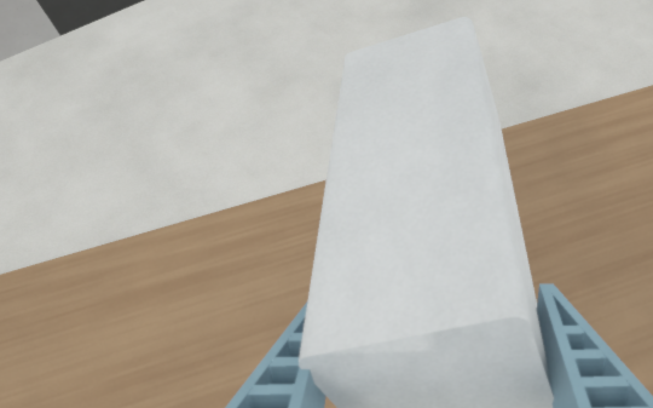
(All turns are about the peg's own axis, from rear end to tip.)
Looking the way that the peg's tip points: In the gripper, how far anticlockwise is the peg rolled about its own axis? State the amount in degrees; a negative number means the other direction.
15.8
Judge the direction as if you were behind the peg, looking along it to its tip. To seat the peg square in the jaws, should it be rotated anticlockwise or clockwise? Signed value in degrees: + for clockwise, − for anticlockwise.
15.8
